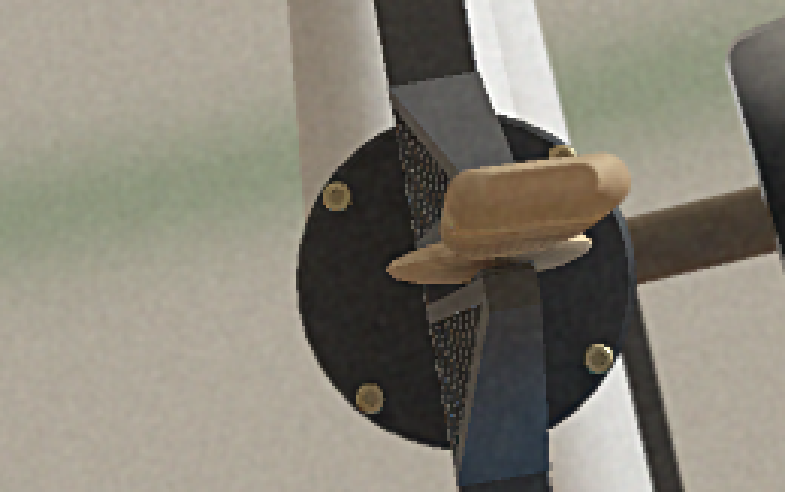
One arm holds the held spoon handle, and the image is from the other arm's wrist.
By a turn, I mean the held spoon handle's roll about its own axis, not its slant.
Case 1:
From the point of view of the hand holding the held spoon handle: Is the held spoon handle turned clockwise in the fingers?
no

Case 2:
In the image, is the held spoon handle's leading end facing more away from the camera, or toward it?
toward

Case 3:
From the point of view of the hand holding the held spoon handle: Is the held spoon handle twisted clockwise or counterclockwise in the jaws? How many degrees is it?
counterclockwise, 2 degrees

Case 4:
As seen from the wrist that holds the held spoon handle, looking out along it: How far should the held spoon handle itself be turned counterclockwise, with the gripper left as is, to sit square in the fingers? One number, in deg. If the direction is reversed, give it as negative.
-2
